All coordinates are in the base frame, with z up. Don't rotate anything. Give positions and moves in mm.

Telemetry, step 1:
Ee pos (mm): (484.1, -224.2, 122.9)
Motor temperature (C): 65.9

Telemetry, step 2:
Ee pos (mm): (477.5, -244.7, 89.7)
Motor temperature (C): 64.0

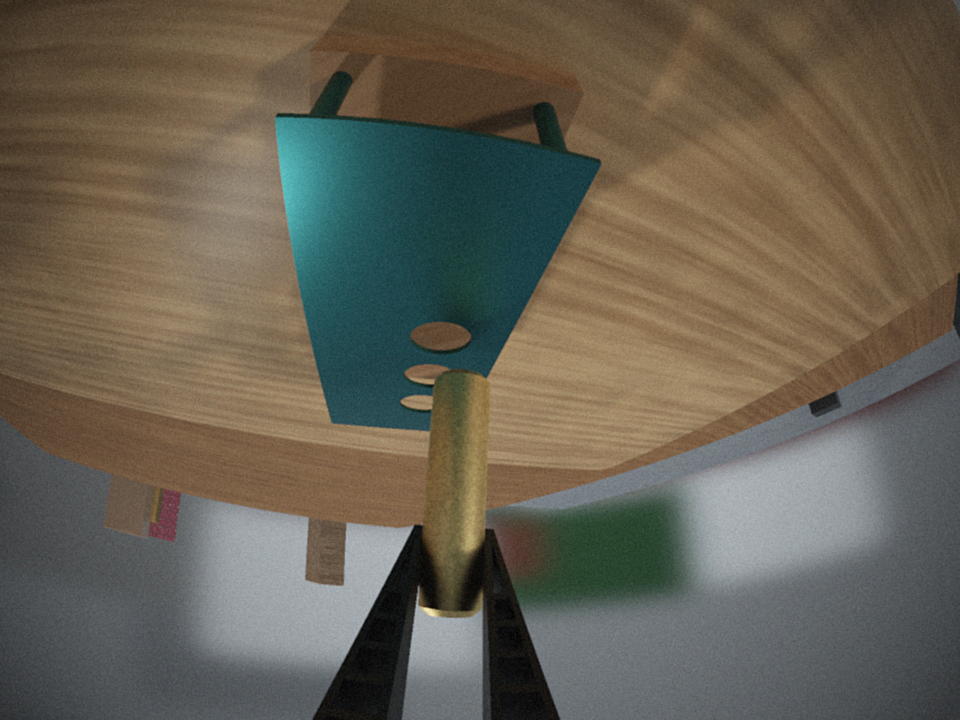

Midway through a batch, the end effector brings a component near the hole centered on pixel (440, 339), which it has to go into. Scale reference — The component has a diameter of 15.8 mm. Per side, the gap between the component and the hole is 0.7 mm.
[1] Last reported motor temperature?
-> 64.0 C
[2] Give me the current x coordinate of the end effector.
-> 477.5 mm
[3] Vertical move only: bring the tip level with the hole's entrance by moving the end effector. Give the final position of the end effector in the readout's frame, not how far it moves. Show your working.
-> Now at (477.5, -244.7, 89.7)
Move by (0.0, 0.0, -8.5)
x: 477.5 + 0.0 = 477.5
y: -244.7 + 0.0 = -244.7
z: 89.7 - 8.5 = 81.2
Final answer: (477.5, -244.7, 81.2)
